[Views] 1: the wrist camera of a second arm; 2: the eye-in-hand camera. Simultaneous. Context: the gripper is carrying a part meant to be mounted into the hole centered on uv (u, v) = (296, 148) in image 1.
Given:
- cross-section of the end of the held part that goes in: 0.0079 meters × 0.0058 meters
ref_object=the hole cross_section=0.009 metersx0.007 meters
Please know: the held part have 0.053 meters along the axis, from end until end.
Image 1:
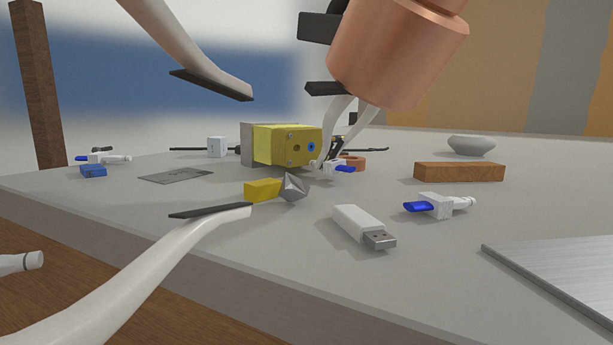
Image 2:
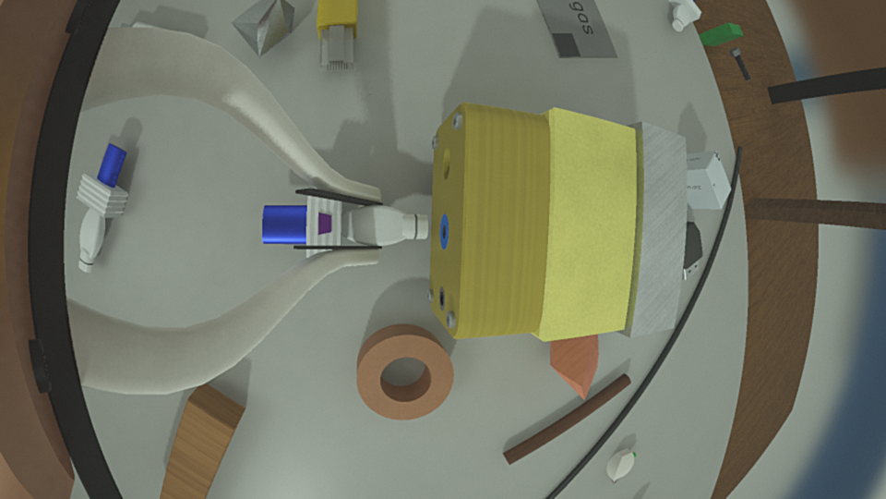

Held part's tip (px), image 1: [311, 162]
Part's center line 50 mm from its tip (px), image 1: [349, 169]
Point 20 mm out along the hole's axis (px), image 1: [310, 150]
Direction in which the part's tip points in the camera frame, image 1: [-0.67, -0.14, 0.73]
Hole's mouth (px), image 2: [446, 163]
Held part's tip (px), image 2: [426, 226]
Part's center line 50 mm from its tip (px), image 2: [271, 224]
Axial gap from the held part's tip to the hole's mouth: 2 mm
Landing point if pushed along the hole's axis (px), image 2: [432, 227]
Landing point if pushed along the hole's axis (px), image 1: [310, 162]
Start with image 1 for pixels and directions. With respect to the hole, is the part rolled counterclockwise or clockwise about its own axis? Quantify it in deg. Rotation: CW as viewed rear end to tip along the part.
Can't tell exactly from this view: somewhere between 6.0 degrees clockwise and 23.0 degrees counterclockwise. I'd look again from closer, or from another side.
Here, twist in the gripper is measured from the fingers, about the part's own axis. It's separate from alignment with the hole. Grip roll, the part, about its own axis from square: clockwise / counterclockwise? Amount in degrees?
Can't tell exactly from this view: probably between 10.0 degrees clockwise and 19.0 degrees counterclockwise. A closer look or another angle would help.
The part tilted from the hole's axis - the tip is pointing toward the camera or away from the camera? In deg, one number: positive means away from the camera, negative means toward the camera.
0.9
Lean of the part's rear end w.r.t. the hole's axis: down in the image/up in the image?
Up
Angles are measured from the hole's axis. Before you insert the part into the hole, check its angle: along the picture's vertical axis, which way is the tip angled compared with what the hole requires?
Down
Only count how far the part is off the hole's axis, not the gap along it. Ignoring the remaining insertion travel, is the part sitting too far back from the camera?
Yes.
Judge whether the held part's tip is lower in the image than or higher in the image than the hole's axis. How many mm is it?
Lower, 11 mm
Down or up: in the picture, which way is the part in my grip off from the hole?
down
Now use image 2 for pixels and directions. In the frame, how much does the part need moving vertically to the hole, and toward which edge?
19 mm, toward the top edge
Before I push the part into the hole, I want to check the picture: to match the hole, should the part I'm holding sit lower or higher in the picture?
higher
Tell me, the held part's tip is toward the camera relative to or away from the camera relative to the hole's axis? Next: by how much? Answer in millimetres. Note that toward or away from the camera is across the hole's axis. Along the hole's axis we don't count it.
Away, 15 mm
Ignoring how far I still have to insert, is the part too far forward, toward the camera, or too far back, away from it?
It's too far back.
